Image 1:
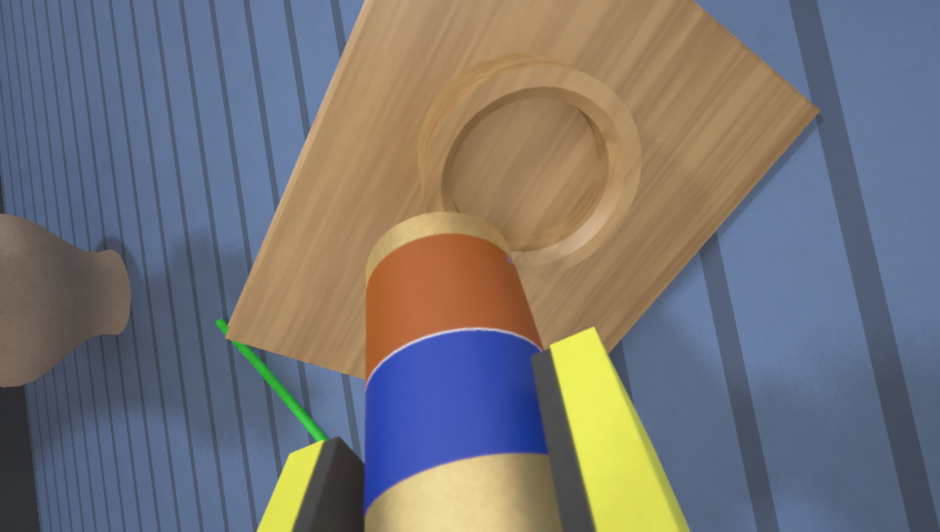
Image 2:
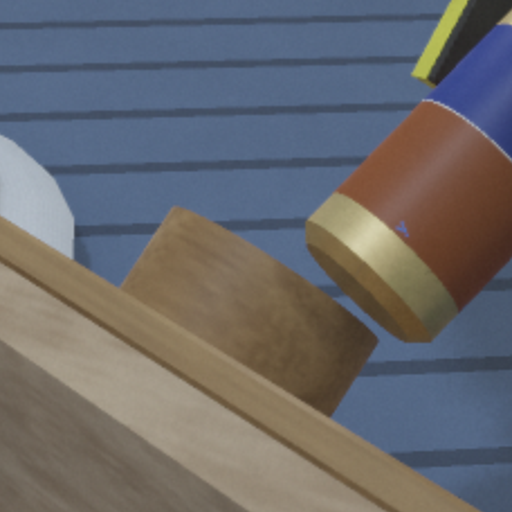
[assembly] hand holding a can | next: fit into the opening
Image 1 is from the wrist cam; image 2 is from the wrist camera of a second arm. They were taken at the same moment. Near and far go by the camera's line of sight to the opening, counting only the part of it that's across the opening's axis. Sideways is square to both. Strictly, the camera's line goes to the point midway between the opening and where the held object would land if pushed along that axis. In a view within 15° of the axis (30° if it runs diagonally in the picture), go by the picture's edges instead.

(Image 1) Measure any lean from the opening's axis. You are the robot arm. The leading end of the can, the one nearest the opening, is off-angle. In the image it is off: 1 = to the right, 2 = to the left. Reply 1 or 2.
1
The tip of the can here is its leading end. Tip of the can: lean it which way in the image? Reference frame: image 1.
Left
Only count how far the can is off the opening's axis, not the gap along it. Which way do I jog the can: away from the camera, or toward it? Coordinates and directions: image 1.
toward
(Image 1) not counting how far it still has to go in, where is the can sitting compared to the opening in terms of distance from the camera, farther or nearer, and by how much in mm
farther, 4.6 mm
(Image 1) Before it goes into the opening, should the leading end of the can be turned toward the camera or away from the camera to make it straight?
away
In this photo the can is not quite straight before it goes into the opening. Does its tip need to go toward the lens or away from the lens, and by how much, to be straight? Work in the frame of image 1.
Away from the lens, 11°
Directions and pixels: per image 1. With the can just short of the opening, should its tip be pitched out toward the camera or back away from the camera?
Back away from the camera
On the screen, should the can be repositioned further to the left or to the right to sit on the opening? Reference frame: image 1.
It should be repositioned further to the right.
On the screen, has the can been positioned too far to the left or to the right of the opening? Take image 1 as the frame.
It has been positioned too far to the left.
